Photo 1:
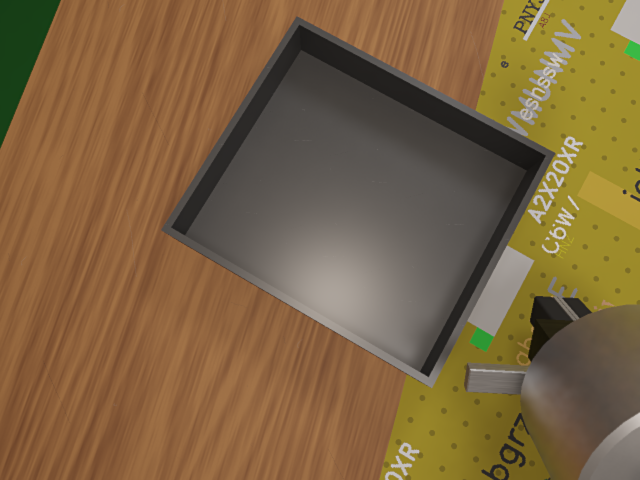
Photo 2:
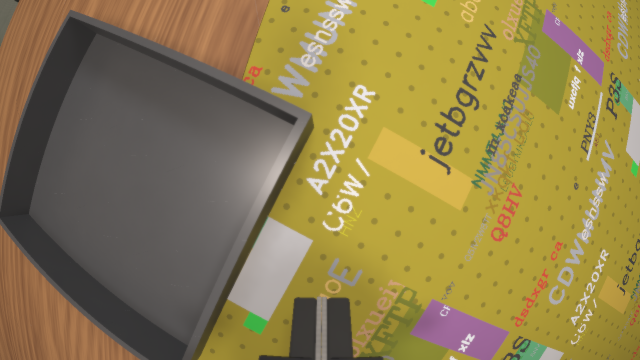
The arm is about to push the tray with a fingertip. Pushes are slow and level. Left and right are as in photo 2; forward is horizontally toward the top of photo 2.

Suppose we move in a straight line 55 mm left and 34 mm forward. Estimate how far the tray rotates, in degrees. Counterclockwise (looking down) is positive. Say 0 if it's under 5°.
0
